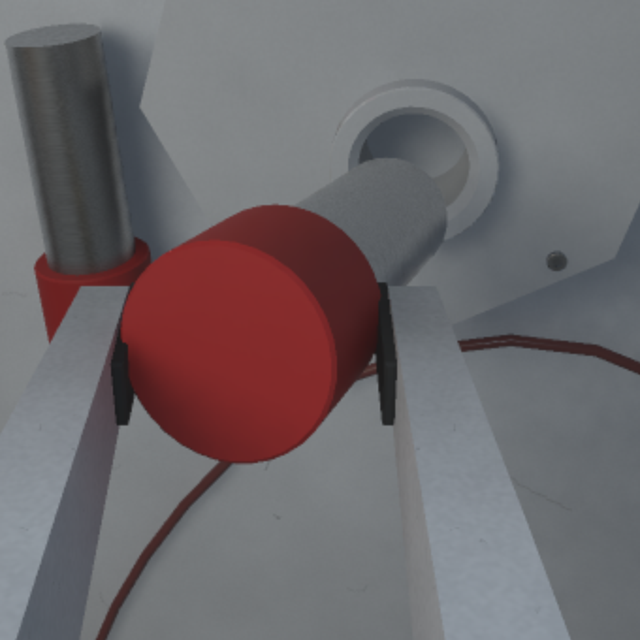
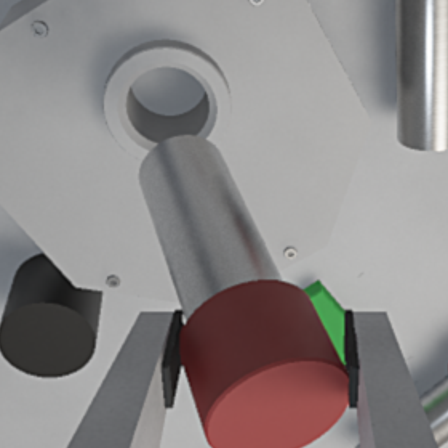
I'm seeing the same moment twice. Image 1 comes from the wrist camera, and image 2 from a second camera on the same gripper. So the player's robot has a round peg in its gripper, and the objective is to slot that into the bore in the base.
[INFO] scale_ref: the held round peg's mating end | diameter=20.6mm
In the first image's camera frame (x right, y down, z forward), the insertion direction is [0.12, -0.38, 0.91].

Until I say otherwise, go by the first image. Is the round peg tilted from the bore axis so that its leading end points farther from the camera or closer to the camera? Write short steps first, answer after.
Leading end at [388, 215]
50 mm back along its center line: [290, 298]
If it were straight, that would be at [369, 362]
The difference has a component of 47.1 px closer to the camera
At about 6.61 px/mm, that's 47.1 / 6.61 = 7.1 mm
Its rear end leans asin(7.1 / 50) = 8° that way, so its leading end points farther from the camera
Final answer: farther
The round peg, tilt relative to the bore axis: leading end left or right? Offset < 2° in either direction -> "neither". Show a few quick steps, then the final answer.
Leading end at [388, 215]
50 mm back along its center line: [290, 298]
If it were straight, that would be at [369, 362]
The difference has a component of 84.6 px left
At about 7.53 px/mm, that's 84.6 / 7.53 = 11.2 mm
Its rear end leans asin(11.2 / 50) = 13° that way, so its leading end points right
Final answer: right
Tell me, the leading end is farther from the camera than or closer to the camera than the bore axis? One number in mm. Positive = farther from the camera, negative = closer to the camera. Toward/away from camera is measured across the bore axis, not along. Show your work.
The first image: leading end at [388, 215], bore at [413, 169]
The second image: leading end at [182, 172], bore at [168, 109]
Let g be the gap along the axis, d the offset away from the first image's camera, and s the offset to the right in the first image
s ≈ -3.5 mm
In the first image it looks 8.4 mm out along the axis: 0.35 g + 0.94 d + 0.02 s = 8.4
In the second image it looks 14.3 mm out along the axis: 0.38 g - 0.92 d + 0.03 s = 14.3
Solving: g = 31.4 mm, d = -2.7 mm
Final answer: -2.7
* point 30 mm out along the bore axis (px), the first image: [407, 229]
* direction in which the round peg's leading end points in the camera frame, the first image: [0.33, -0.21, 0.92]
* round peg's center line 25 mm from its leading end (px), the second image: [209, 239]
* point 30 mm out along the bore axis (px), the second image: [166, 159]
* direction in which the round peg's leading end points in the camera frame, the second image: [-0.33, -0.64, 0.69]
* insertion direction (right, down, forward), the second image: [-0.12, -0.54, 0.83]
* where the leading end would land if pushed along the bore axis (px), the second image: [181, 119]
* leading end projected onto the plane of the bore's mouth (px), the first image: [397, 154]
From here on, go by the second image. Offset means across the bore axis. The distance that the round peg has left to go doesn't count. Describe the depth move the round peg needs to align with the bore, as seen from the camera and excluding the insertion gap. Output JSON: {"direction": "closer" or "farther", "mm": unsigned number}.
{"direction": "closer", "mm": 2.7}
